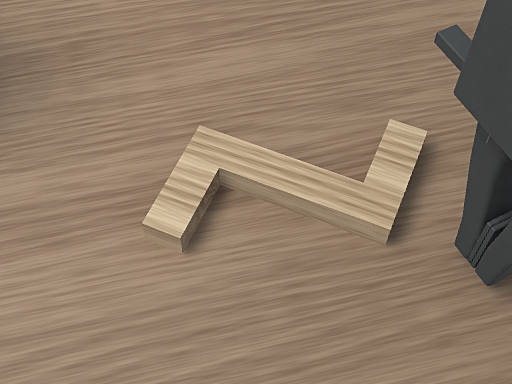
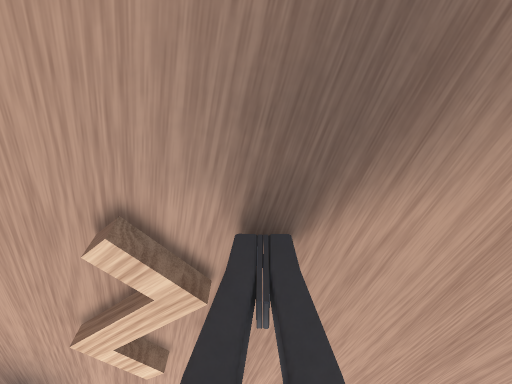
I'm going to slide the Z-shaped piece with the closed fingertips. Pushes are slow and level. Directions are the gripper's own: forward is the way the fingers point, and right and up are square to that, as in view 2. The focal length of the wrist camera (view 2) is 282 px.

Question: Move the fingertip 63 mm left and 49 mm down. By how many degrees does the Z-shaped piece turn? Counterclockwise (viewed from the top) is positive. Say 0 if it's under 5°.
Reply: 0

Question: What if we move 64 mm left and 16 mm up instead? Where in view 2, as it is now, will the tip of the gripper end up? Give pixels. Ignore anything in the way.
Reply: (104, 219)

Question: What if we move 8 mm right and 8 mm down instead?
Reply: (280, 259)
